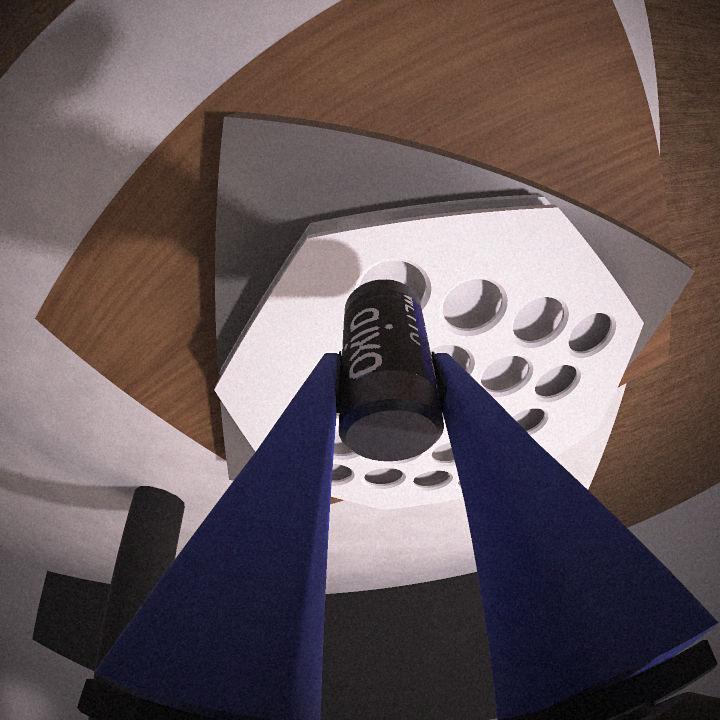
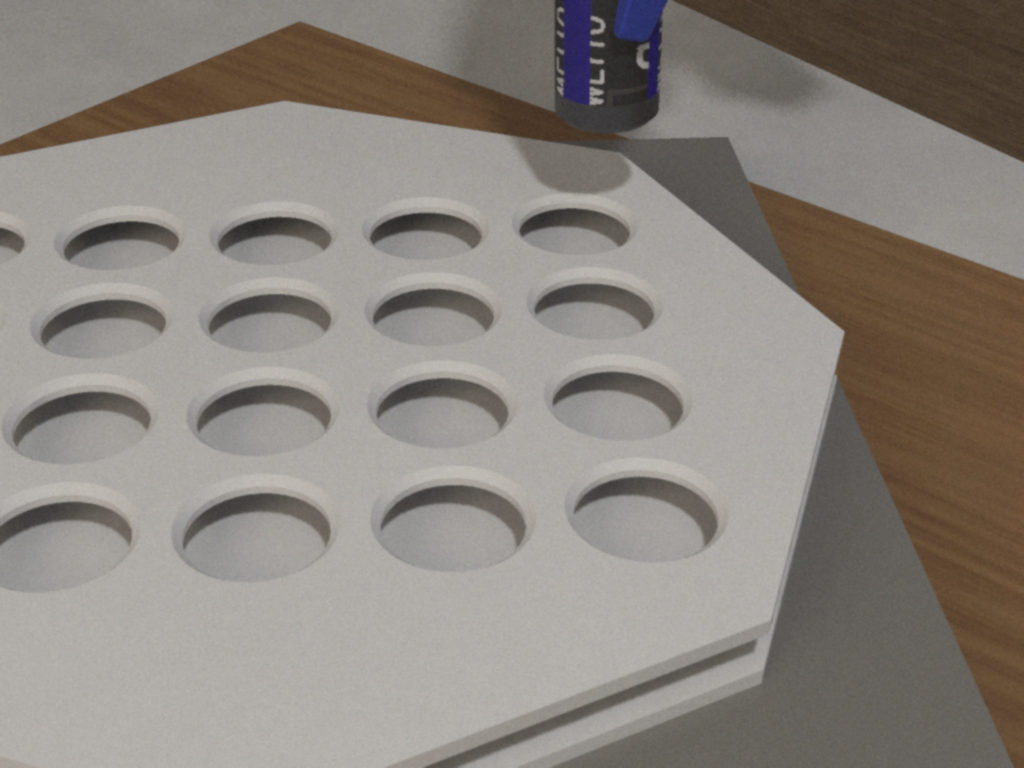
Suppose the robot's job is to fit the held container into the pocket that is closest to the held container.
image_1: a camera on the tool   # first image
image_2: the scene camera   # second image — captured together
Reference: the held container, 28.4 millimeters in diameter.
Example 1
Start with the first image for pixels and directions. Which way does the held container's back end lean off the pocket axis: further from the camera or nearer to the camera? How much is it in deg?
further, 1 degree

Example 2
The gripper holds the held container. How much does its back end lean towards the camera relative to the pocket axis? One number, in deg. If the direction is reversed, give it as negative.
-1

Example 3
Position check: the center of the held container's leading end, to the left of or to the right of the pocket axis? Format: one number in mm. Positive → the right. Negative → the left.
-5.5

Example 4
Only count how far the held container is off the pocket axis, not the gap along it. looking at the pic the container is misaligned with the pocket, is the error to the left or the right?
to the left

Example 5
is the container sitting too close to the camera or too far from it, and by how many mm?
too close to the camera, 12.2 mm

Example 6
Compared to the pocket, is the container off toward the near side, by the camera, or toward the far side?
Toward the near side, 12.2 mm.

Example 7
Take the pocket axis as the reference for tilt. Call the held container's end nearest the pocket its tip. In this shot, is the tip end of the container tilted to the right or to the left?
It's tilted to the right.

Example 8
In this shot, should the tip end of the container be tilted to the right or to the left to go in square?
It should be tilted to the left.
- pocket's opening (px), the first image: [393, 292]
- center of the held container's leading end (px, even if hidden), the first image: [382, 308]
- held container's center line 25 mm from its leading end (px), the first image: [386, 354]
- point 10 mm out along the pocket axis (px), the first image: [396, 305]
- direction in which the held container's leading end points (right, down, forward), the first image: [0.00, -0.70, 0.72]
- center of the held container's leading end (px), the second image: [606, 115]
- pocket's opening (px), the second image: [574, 223]
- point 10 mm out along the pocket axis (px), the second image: [576, 191]
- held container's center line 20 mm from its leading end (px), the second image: [607, 45]
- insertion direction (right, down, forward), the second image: [-0.02, 0.82, 0.57]
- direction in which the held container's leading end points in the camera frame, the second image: [0.02, 0.84, 0.55]
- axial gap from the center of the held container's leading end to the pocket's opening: 27.7 mm
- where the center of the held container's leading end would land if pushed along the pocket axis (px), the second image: [601, 204]
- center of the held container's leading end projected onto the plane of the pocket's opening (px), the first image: [376, 271]

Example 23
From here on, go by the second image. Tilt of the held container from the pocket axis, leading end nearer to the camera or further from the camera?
nearer

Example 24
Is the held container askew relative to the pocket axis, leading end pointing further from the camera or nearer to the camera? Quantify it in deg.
nearer, 2 degrees
